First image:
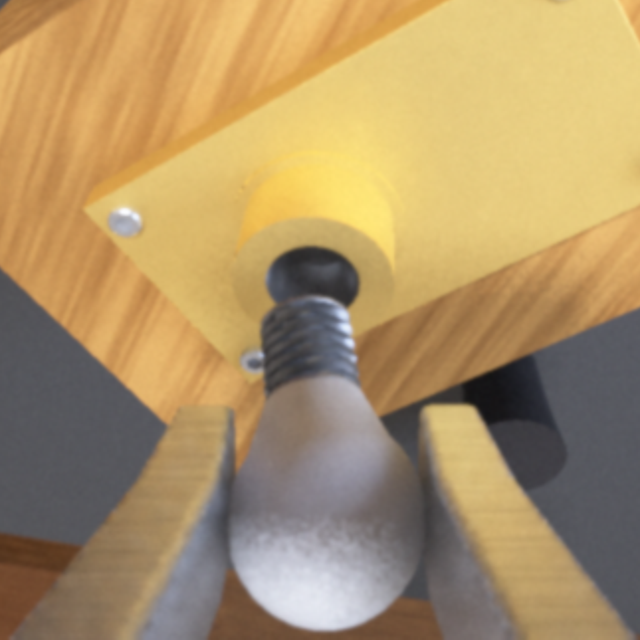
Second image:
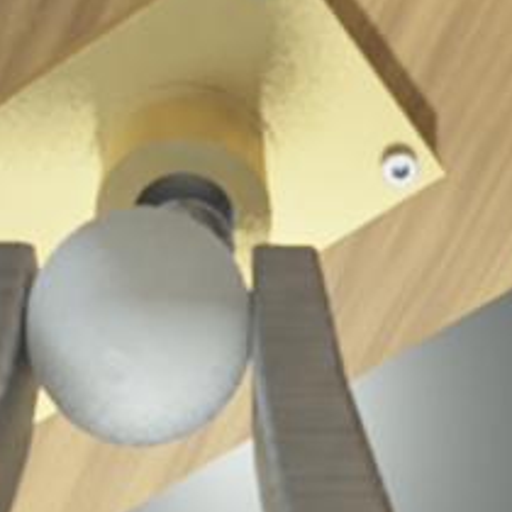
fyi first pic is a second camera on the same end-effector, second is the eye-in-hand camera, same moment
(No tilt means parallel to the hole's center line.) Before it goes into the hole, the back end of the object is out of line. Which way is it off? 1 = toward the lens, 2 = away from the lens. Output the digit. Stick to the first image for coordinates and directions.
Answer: 2

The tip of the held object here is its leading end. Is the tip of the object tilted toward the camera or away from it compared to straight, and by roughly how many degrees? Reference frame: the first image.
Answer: Toward the camera, 13°

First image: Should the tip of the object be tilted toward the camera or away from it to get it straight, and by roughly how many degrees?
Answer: Away from the camera, 13°

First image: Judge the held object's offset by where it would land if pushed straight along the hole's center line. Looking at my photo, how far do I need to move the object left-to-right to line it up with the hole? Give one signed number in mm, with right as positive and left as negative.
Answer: +0.7 mm

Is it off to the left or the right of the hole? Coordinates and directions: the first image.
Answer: left

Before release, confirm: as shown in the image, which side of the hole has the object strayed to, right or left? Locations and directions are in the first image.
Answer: Left

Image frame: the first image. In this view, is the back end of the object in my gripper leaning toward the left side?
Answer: No
